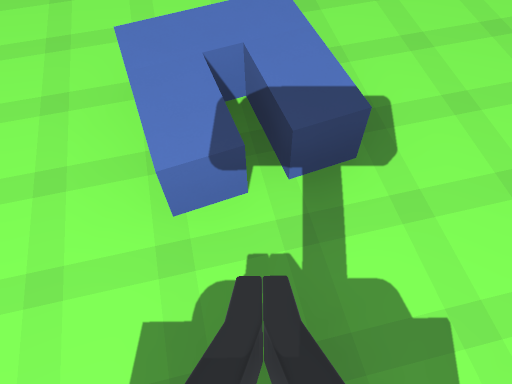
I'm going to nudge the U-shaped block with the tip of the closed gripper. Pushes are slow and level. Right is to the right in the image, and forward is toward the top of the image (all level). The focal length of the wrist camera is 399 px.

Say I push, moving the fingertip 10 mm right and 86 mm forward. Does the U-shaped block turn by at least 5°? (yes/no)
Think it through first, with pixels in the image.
The push goes from [262, 296] to [284, 92].
In the image, it goes mostly up.
The center of mass is at [231, 87].
The push's line passes right of the center of mass.
Pushing up, right of the center of mass, turns it counterclockwise.
Answer: yes

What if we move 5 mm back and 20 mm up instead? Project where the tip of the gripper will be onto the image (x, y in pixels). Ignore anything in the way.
[263, 288]
